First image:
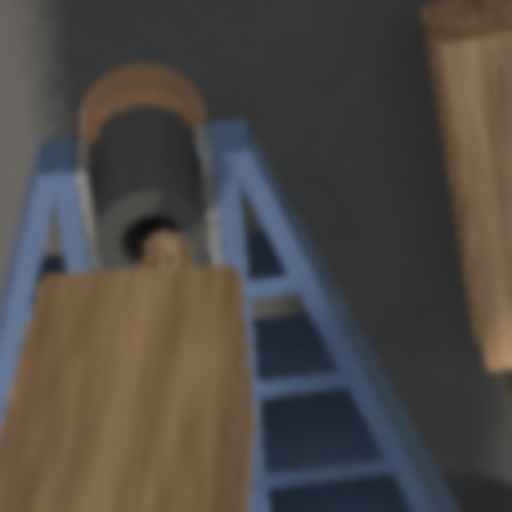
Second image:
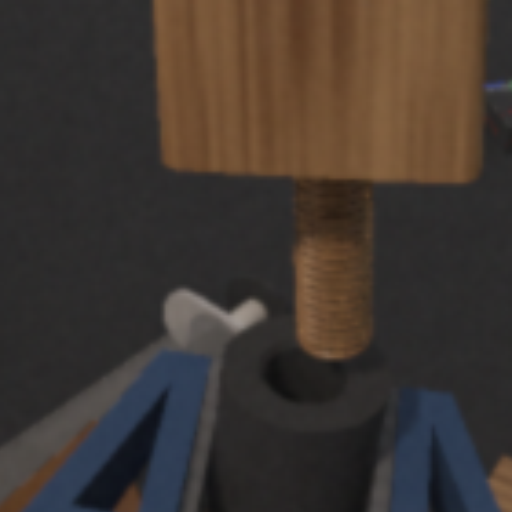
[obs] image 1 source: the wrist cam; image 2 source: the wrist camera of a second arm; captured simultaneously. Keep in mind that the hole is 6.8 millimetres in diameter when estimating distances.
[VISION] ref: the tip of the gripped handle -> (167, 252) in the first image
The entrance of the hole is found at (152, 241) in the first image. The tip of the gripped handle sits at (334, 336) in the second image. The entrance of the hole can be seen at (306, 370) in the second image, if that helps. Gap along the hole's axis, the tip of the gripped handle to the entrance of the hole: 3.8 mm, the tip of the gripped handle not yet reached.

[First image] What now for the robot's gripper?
Tilt the gripped handle's back end 8° right, pivoting on its leading end. Shift the gripped handle 2 mm left and 1 mm farther from the camera. Then slide it straight in.
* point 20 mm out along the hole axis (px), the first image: (159, 334)
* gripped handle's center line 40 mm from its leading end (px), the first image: (132, 455)
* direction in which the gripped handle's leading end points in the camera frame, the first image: [0.06, -0.47, 0.88]
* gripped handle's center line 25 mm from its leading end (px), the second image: (332, 63)
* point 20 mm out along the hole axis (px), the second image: (336, 174)
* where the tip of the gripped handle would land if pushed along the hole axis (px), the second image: (328, 370)
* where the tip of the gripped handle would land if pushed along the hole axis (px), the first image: (166, 236)
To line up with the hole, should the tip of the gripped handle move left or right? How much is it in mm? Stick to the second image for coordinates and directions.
left, 2 mm
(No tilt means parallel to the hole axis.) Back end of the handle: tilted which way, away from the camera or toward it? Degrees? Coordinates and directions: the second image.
Away from the camera, 2°
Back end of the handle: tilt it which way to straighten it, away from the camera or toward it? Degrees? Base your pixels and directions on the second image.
Toward the camera, 2°
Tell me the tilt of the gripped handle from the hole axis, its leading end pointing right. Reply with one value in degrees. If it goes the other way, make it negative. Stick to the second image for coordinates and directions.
8
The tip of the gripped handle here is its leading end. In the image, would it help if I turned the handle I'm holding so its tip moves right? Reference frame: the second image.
No
